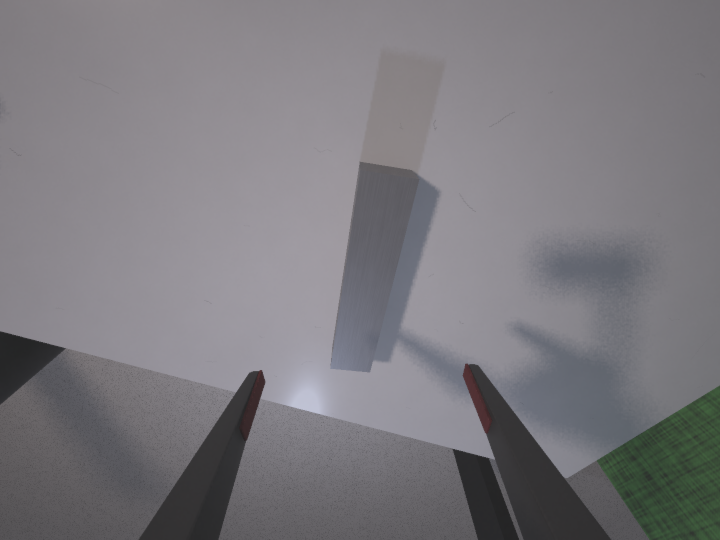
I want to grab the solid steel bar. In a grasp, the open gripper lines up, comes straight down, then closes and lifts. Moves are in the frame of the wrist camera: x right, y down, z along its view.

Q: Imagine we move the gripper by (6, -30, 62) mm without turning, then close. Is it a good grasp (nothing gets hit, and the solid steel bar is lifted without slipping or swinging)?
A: No
